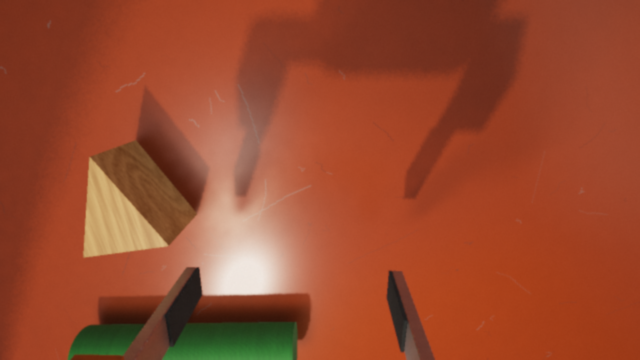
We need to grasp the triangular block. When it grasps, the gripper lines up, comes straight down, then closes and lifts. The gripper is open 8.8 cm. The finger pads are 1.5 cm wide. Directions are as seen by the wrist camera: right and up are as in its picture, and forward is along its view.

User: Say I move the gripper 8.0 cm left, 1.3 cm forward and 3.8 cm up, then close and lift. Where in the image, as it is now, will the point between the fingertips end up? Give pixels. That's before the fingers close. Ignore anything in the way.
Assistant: [139, 199]

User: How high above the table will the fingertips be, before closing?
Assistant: 2.2 cm

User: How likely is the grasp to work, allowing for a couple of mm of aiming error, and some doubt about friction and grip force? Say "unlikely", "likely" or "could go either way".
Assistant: likely

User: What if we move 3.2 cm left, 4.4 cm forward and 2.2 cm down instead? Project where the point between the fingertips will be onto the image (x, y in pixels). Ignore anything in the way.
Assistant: [246, 296]
